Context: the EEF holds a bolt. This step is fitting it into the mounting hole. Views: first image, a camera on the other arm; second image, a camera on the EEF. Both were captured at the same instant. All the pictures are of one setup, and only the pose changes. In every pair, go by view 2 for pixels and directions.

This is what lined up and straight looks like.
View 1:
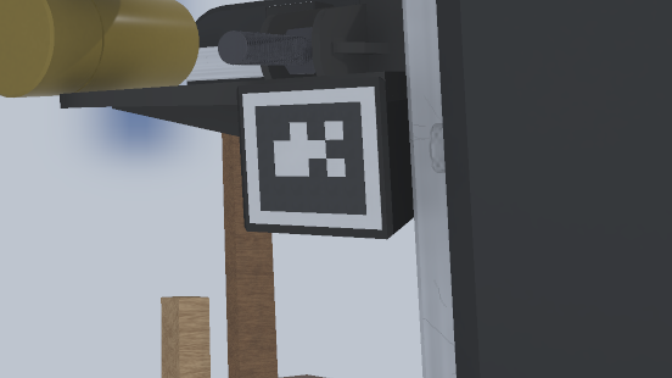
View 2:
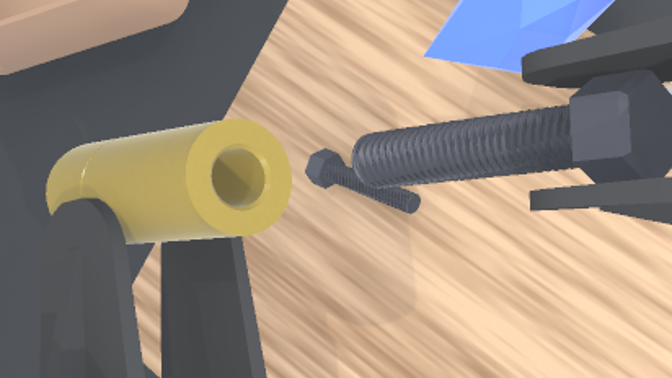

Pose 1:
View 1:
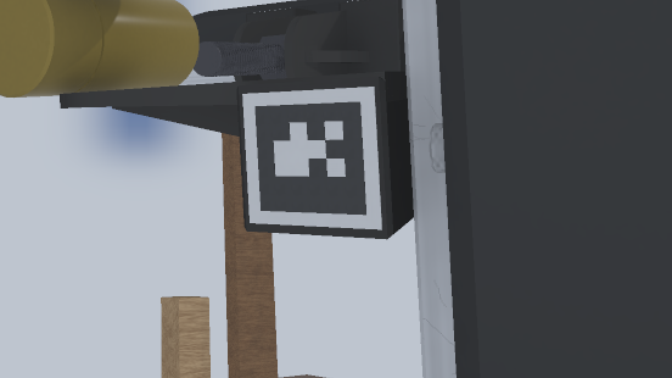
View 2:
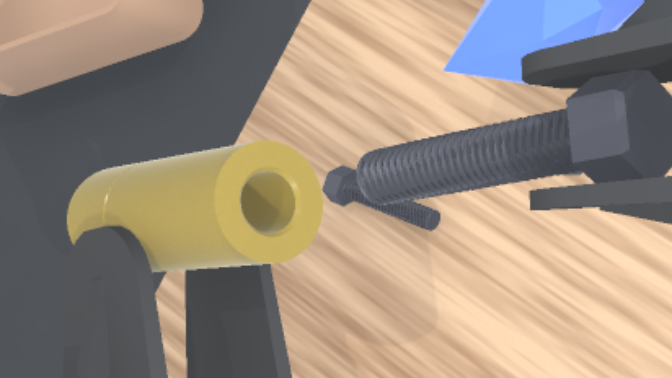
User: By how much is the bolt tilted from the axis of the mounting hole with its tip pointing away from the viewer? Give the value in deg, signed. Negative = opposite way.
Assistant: 1

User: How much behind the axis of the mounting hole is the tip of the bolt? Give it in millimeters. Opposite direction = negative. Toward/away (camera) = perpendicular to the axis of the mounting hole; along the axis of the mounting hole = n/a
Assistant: 2.8

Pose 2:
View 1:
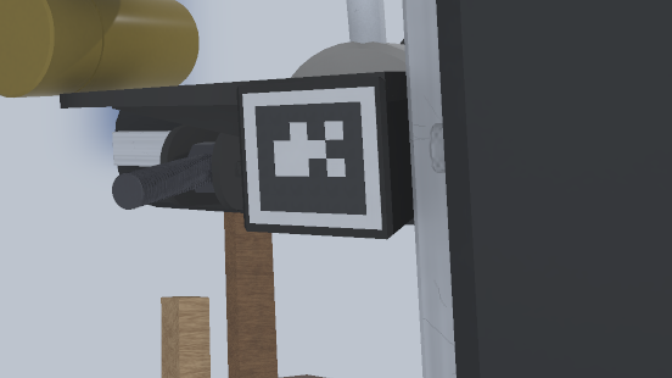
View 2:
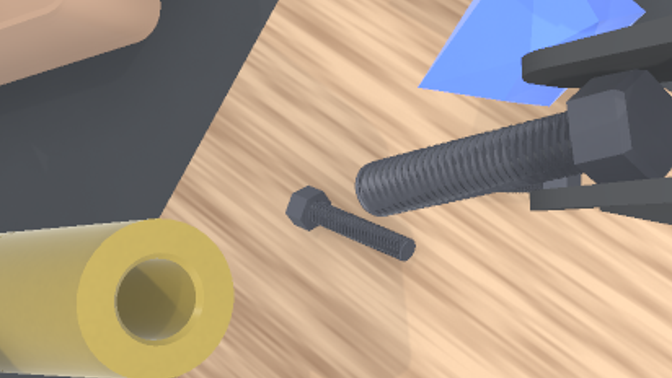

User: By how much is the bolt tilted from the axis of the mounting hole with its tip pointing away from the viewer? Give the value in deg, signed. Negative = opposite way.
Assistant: 0

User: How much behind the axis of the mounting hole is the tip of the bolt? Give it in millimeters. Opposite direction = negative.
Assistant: 29.9
